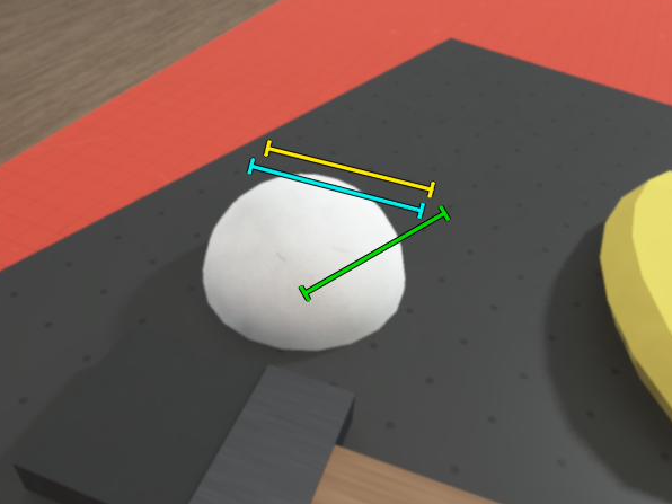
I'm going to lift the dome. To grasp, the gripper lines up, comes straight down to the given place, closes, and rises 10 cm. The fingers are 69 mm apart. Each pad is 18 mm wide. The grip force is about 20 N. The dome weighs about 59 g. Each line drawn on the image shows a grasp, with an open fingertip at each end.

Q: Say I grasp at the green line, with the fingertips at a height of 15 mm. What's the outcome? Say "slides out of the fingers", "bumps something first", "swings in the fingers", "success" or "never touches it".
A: bumps something first
